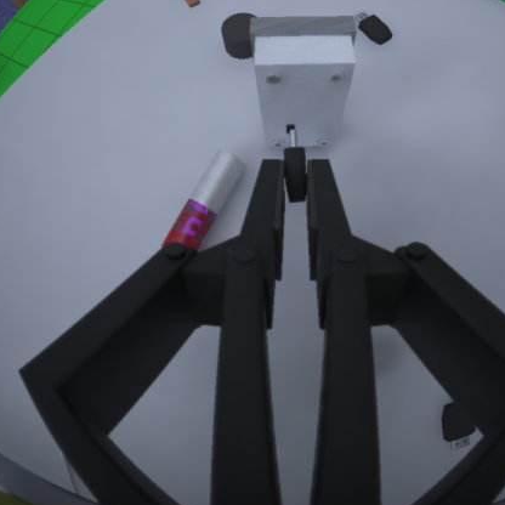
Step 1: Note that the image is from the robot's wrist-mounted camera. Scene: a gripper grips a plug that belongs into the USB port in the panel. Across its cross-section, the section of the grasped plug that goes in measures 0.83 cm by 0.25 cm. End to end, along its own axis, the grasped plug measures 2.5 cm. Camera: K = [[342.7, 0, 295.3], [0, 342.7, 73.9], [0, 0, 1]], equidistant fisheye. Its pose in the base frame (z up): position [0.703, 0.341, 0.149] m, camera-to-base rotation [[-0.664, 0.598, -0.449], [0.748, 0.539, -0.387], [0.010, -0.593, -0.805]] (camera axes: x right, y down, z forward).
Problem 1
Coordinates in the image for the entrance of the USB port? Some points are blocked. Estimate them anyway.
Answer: (290, 129)
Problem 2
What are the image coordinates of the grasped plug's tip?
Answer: (293, 132)
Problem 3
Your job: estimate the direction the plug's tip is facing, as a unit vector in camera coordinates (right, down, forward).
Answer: [-0.06, -0.90, 0.44]
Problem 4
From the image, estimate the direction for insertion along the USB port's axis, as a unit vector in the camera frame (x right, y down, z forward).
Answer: [-0.03, -0.80, 0.59]
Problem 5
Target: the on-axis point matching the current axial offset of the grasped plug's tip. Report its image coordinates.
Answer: (291, 144)
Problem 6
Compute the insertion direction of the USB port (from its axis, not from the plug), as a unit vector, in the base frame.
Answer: [-0.72, -0.69, 0.00]
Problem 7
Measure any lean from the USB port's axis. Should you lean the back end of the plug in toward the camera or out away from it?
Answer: toward
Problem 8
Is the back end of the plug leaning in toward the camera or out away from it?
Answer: away
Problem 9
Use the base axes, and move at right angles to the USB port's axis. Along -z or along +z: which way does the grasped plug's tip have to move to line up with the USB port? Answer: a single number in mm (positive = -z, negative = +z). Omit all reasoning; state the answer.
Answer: 10.4
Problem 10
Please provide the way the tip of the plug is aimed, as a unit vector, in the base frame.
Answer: [-0.69, -0.70, 0.18]
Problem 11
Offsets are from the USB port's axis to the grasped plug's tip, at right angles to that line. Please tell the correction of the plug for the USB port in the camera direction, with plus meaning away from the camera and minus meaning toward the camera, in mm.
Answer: +10.4 mm
